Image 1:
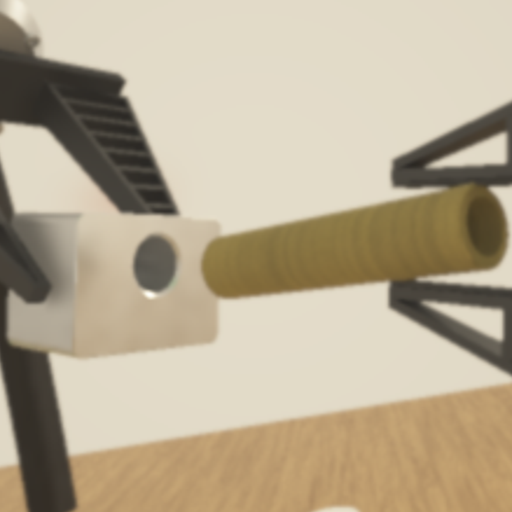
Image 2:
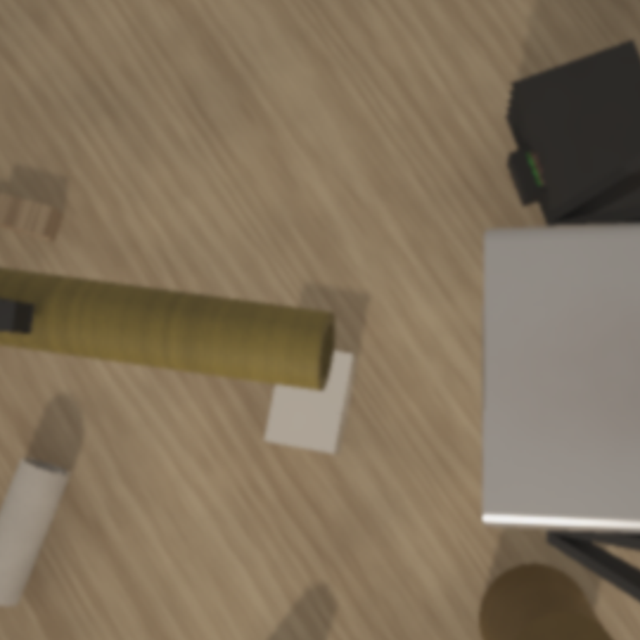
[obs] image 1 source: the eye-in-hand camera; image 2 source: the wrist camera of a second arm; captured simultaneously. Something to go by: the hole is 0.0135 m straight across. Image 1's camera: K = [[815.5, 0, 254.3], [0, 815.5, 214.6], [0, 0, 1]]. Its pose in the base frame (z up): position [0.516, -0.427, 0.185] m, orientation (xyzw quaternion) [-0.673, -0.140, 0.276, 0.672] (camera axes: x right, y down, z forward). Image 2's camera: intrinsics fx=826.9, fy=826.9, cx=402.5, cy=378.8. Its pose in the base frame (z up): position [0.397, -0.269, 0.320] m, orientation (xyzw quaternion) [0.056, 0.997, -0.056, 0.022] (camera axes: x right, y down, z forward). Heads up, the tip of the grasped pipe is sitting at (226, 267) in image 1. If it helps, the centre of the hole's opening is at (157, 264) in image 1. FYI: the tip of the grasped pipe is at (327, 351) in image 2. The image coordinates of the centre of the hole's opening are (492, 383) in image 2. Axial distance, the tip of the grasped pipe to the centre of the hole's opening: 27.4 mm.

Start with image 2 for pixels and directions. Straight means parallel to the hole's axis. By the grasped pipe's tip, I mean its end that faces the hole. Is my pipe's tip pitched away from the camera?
Yes.
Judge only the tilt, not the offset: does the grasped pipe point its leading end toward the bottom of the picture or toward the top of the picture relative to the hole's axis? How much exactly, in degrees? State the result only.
8 degrees down
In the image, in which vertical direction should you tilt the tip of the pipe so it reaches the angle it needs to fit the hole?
Up
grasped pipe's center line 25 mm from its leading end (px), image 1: (310, 254)
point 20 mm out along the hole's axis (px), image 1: (218, 269)
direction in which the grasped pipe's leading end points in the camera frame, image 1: [-0.64, 0.15, 0.75]
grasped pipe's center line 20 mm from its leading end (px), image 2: (210, 335)
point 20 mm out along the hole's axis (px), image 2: (371, 383)
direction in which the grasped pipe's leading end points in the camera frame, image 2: [0.99, 0.14, -0.08]
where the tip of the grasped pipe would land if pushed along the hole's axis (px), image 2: (491, 351)
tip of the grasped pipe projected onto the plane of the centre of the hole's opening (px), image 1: (140, 261)
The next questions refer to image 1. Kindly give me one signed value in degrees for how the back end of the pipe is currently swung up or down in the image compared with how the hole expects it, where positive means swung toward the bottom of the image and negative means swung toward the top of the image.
-8°
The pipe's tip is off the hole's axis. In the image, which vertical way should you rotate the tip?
Up
